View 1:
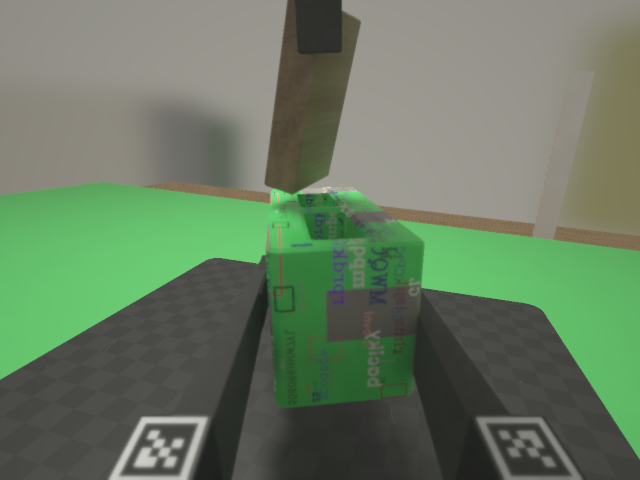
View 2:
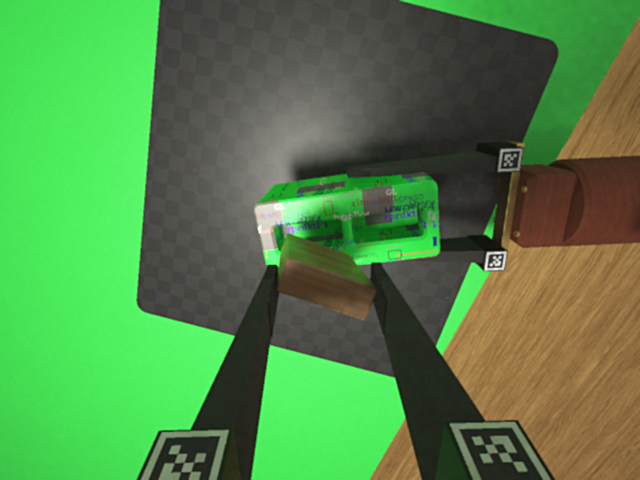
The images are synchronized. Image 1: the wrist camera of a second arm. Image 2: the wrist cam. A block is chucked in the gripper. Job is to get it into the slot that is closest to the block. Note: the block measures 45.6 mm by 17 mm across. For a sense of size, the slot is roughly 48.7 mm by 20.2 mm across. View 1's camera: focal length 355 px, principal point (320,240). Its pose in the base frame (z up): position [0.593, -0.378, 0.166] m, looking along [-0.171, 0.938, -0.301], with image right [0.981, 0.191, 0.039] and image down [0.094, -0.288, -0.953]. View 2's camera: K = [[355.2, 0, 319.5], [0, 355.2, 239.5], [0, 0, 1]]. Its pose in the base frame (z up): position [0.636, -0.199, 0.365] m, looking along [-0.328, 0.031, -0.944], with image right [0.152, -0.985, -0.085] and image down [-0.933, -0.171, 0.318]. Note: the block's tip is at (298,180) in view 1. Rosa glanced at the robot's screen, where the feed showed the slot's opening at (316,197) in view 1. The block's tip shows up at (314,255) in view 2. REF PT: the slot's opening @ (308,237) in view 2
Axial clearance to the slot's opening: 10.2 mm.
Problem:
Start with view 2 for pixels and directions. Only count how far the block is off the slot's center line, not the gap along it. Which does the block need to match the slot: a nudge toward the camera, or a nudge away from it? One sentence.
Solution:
It needs a nudge toward the camera.
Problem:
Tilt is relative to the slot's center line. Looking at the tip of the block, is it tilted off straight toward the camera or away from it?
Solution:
Away
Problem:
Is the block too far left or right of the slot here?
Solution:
right
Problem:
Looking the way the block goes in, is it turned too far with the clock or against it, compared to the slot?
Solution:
With it
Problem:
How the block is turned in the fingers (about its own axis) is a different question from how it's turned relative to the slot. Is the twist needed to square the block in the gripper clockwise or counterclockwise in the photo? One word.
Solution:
counterclockwise
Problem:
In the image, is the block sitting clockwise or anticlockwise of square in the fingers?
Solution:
clockwise
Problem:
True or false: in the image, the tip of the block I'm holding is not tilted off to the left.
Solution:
False
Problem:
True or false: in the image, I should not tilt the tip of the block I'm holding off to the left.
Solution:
True
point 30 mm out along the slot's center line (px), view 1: (315,142)
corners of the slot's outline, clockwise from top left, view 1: (296,190), (328,189), (341,205), (301,206)
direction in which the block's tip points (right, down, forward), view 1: [-0.19, 0.87, 0.46]
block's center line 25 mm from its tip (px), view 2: (317,263)
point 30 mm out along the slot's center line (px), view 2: (302,254)
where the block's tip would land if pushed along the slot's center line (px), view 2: (316,249)
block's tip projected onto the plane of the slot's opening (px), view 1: (299,199)
